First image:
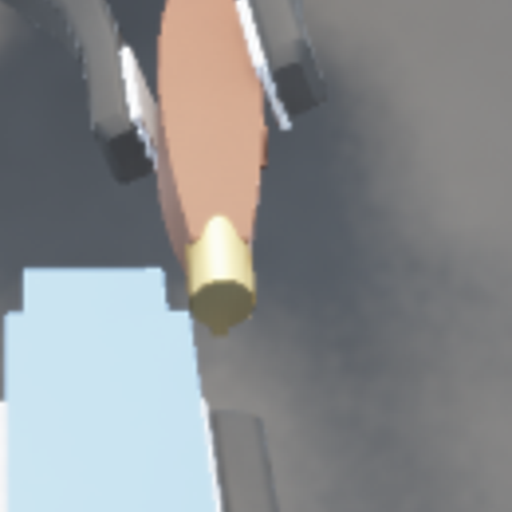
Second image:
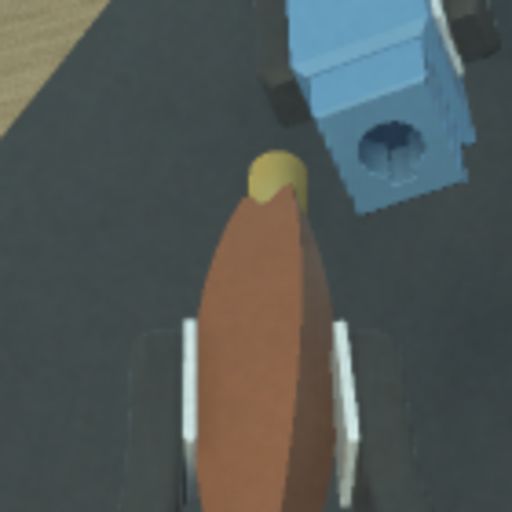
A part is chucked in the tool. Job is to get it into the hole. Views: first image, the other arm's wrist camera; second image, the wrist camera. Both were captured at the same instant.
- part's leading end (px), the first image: (222, 304)
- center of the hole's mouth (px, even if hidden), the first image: (90, 329)
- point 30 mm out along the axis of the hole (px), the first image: (78, 151)
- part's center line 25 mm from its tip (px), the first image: (209, 146)
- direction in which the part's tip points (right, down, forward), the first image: [-0.08, 0.69, -0.72]
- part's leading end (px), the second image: (278, 173)
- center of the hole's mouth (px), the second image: (391, 150)
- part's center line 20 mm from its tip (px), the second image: (271, 294)
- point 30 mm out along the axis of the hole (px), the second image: (418, 342)
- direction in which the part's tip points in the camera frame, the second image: [0.10, -0.64, 0.76]
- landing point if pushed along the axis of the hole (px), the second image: (277, 170)
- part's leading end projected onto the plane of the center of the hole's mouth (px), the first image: (223, 308)
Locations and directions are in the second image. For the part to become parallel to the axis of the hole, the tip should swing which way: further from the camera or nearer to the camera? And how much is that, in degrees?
1.0° nearer
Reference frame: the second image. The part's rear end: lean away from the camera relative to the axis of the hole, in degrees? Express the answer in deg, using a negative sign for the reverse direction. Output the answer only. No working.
-1.0
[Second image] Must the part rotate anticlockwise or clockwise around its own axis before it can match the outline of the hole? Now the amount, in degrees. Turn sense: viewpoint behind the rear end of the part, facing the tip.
0.6° anticlockwise
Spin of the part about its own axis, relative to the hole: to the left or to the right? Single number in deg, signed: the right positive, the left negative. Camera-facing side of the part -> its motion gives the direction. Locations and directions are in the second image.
0.6
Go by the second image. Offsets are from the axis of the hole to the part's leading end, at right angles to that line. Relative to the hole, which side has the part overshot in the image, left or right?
Left
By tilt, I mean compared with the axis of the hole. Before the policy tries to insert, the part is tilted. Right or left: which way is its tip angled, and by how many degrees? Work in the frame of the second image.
Right, 3.0 degrees
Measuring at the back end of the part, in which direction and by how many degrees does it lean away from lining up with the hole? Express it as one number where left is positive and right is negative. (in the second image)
+3.0°
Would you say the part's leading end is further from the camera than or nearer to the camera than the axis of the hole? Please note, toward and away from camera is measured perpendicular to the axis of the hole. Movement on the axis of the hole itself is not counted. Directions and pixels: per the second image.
further
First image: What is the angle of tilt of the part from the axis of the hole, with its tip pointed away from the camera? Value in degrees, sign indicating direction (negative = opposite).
1.4
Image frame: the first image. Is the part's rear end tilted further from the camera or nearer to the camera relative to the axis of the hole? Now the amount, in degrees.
1.4° nearer
